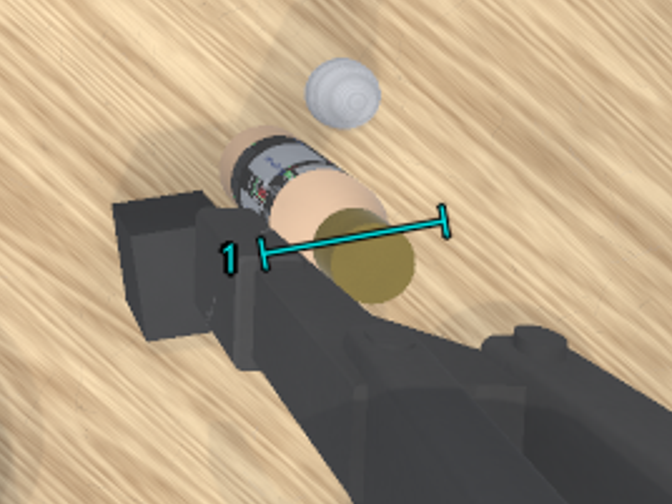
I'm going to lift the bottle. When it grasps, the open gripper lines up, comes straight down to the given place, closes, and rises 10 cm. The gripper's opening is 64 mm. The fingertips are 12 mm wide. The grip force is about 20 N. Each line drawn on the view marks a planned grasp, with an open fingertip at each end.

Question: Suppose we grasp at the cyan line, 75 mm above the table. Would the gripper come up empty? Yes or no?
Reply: No
